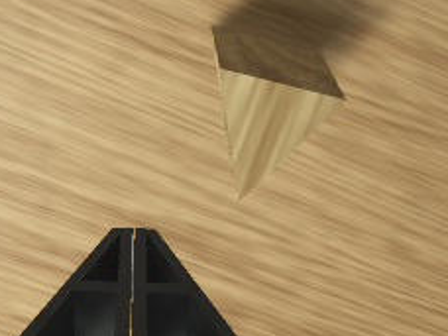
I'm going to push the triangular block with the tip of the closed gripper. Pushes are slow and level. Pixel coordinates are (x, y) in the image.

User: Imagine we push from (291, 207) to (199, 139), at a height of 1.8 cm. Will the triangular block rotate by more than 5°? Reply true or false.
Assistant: true
